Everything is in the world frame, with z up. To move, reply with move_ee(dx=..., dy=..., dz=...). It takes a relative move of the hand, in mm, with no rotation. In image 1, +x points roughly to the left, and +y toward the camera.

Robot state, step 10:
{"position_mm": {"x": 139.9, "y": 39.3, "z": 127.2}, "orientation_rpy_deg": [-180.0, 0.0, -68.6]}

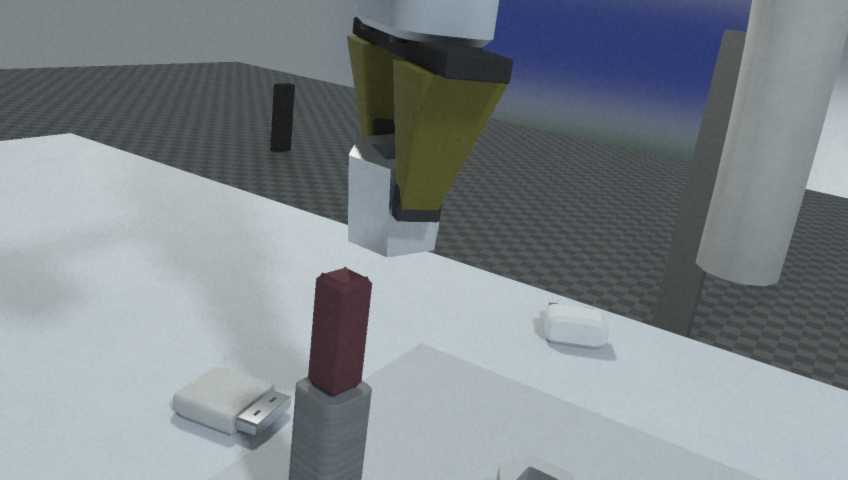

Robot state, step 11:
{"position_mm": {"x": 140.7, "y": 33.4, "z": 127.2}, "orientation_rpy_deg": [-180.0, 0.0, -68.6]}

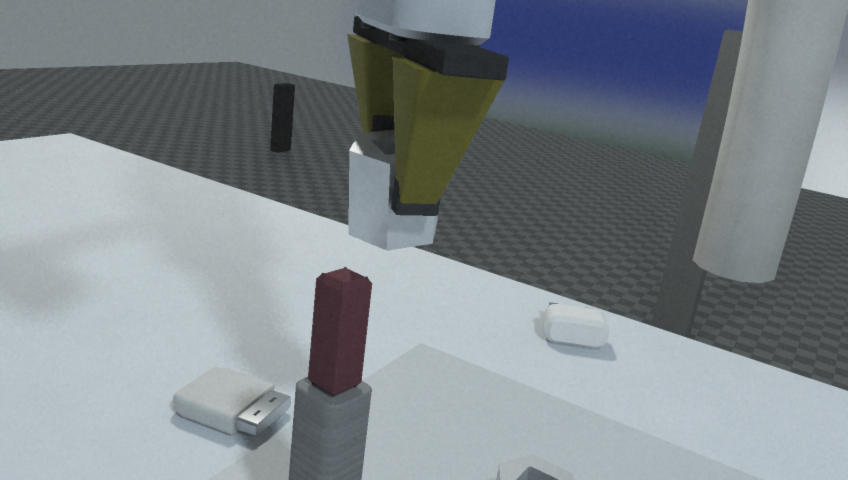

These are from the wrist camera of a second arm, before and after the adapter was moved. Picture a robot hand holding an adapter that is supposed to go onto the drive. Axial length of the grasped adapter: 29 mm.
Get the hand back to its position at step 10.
move_ee(dx=-0.8, dy=5.9, dz=0.0)
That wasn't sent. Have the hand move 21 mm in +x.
move_ee(dx=21.0, dy=0.0, dz=0.0)
